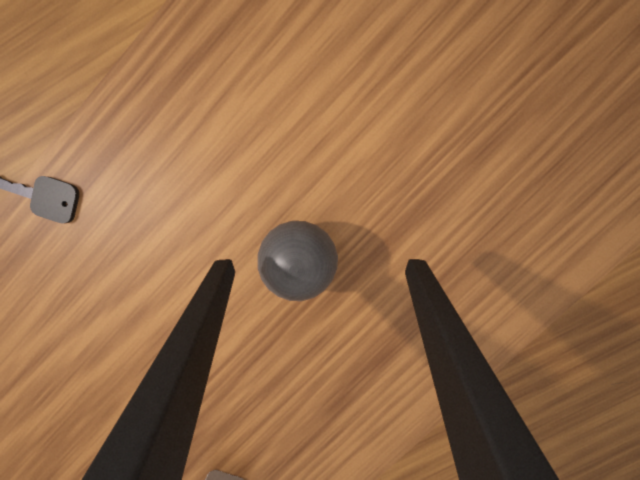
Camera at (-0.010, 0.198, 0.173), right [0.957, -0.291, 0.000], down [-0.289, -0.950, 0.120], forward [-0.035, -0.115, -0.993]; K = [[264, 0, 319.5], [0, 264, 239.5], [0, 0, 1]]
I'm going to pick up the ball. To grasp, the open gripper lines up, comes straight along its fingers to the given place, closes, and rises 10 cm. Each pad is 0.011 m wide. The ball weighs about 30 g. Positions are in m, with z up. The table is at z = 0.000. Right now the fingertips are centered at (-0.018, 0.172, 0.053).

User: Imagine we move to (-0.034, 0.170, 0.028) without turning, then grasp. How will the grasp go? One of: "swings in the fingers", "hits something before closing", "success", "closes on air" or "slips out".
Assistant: success

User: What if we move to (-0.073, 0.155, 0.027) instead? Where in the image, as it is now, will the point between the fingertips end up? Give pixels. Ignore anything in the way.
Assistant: (237, 311)

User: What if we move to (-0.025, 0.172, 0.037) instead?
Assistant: (306, 263)

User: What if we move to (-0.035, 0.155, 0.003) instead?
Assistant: (301, 281)

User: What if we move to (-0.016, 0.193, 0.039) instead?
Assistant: (310, 221)

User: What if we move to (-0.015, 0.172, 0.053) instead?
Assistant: (325, 264)

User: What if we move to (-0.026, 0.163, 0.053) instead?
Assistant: (308, 289)

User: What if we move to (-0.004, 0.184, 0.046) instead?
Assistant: (340, 231)
